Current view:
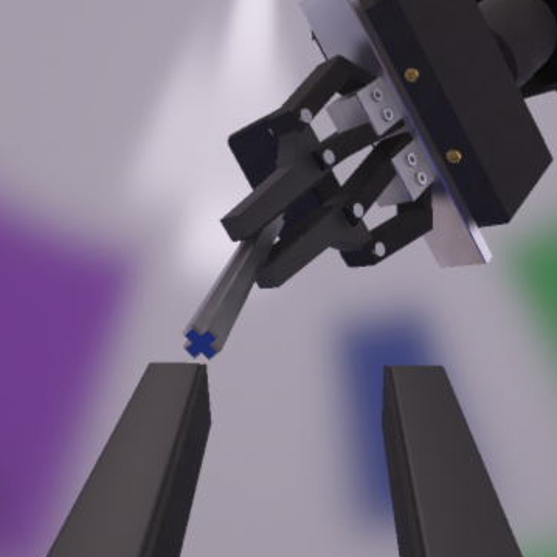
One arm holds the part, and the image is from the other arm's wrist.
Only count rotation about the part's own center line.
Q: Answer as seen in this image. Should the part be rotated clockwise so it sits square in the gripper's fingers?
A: yes

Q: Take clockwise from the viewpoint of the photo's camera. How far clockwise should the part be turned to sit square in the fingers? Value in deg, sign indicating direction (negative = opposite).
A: 15

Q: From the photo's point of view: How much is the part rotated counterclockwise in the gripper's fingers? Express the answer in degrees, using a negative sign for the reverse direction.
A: 15

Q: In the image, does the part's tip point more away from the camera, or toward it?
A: toward

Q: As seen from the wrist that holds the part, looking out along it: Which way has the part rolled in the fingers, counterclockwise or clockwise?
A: clockwise
